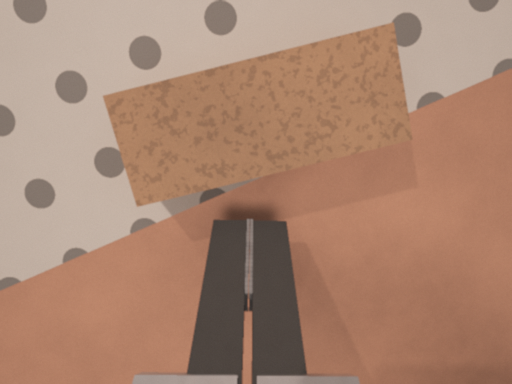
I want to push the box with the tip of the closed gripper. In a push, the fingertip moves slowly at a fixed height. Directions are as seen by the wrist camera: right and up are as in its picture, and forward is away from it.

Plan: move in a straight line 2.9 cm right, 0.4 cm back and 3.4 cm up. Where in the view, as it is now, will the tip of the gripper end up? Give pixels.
[331, 135]

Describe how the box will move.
It slides, and turns counterclockwise by about 15° (seen from above).
